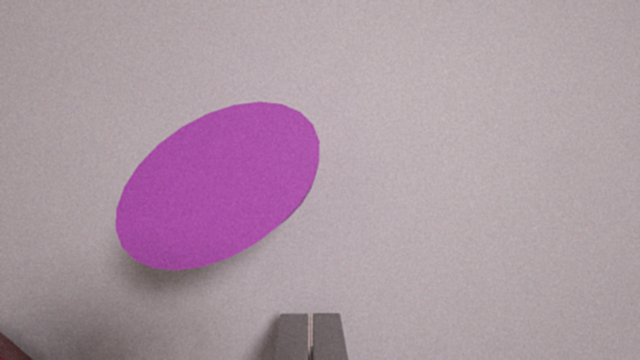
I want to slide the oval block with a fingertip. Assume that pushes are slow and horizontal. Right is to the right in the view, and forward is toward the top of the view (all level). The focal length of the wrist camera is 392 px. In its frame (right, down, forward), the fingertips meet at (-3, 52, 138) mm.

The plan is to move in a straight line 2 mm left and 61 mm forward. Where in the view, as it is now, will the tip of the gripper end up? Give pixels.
(305, 153)

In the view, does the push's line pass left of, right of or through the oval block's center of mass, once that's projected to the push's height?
Right of it

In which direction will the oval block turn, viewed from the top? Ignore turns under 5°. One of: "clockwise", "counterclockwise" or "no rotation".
counterclockwise
